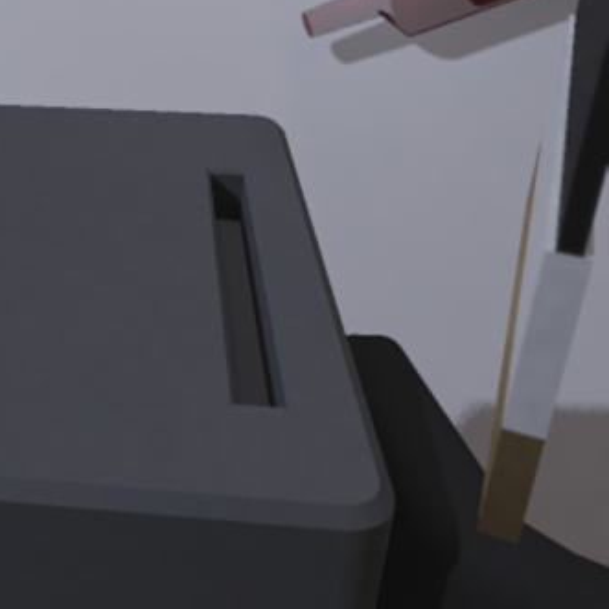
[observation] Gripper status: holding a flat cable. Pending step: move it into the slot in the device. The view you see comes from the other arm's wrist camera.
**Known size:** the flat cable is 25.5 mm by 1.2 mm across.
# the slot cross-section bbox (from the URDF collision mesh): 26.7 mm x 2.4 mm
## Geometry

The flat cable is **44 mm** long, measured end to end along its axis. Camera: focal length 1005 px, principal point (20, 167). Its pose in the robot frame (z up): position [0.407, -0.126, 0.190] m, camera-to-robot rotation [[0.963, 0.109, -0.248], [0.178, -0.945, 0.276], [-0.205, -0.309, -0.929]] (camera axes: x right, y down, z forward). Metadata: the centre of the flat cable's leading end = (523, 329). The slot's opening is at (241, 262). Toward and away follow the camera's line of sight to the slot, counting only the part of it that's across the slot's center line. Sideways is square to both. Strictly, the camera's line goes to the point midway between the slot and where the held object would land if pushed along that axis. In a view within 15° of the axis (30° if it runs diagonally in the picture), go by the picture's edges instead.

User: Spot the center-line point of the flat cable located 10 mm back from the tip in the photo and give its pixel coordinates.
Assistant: (578, 102)
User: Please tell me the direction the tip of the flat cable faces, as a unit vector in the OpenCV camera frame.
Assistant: [0.00, 0.91, 0.42]
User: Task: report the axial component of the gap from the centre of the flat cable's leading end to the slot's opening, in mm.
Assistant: 6.7
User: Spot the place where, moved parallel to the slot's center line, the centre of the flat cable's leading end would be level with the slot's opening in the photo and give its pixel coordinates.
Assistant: (491, 459)
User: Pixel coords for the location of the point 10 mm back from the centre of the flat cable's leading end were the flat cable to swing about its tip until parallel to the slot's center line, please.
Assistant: (577, 101)
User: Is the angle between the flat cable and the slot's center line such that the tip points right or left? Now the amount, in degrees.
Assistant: 0°
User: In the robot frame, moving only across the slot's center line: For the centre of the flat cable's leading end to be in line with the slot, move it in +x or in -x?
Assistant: -x
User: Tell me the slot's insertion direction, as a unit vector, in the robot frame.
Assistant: [0.00, -0.75, -0.67]
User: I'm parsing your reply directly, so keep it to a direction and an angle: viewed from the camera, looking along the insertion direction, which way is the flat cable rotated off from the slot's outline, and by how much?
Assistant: clockwise 21°
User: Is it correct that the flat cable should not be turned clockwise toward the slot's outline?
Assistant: Yes
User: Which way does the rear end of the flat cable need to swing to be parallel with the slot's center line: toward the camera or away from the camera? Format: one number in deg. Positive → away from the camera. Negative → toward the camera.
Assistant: 0
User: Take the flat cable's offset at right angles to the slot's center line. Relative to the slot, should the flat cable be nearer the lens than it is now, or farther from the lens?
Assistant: Farther
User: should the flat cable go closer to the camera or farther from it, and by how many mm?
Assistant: farther from the camera, 13.4 mm
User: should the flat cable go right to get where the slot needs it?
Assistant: no
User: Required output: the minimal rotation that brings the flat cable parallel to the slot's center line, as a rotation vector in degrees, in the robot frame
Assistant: [0, 0, 0]
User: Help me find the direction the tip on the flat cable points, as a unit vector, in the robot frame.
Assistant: [0.00, -0.74, -0.67]
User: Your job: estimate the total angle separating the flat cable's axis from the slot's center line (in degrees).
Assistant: 0
